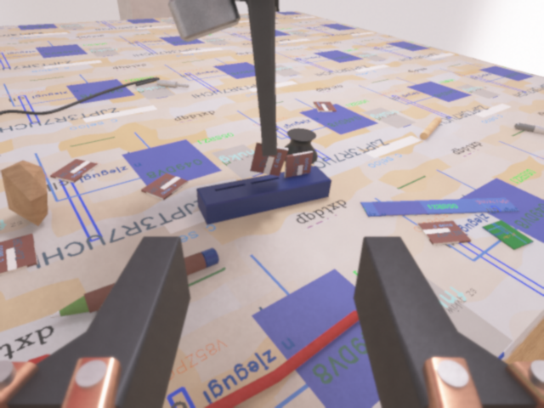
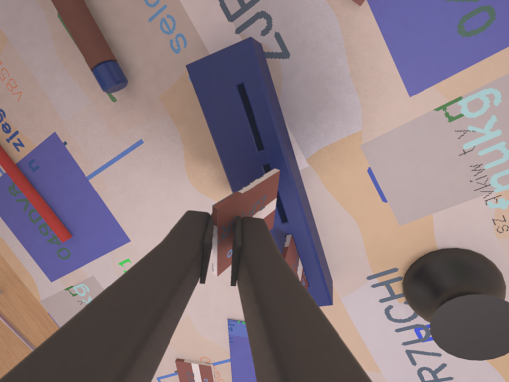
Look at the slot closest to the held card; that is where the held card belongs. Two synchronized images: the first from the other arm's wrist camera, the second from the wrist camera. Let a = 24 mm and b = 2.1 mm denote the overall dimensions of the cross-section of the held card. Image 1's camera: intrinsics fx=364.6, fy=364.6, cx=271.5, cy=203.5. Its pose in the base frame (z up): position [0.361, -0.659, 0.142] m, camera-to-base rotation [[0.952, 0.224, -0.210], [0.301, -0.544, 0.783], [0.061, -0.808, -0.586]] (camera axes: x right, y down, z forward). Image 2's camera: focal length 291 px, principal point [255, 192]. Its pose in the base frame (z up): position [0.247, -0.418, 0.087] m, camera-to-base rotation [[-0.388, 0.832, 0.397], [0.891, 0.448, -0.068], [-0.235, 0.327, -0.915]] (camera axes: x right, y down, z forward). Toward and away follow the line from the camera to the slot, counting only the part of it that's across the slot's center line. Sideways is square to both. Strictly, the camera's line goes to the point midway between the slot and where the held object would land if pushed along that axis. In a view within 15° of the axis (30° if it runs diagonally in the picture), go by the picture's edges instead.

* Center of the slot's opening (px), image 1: [265, 180]
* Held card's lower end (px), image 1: [264, 172]
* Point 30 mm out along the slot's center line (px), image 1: [267, 147]
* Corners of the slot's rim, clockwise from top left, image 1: [250, 182], [278, 177], [279, 178], [251, 183]
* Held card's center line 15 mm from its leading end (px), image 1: [268, 161]
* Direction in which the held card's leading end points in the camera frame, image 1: [-0.19, 0.54, 0.82]
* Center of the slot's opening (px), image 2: [275, 194]
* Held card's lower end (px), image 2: [274, 199]
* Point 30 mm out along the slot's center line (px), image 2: [257, 229]
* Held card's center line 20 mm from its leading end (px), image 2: [240, 224]
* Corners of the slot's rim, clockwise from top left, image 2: [262, 165], [268, 164], [287, 222], [281, 223]
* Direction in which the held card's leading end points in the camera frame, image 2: [0.57, -0.37, 0.74]
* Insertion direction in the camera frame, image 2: [0.23, -0.33, 0.92]
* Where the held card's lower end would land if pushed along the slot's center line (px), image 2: [277, 193]
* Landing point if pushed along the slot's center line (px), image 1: [264, 179]

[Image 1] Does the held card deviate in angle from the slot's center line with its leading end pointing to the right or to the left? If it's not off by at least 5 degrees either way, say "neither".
Left

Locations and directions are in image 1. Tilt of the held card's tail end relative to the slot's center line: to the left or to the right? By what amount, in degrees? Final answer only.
8.1 degrees right

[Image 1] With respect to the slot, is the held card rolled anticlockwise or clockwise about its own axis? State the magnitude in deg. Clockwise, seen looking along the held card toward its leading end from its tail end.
26.6 degrees clockwise

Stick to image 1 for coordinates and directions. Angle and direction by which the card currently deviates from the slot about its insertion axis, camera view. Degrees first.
26.6° clockwise

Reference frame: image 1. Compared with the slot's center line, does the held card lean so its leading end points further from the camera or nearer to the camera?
Further

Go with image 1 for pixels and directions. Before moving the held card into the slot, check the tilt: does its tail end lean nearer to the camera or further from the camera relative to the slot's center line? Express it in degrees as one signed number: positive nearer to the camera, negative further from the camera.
20.3

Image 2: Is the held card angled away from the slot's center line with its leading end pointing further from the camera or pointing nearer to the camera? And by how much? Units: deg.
14.3 degrees nearer
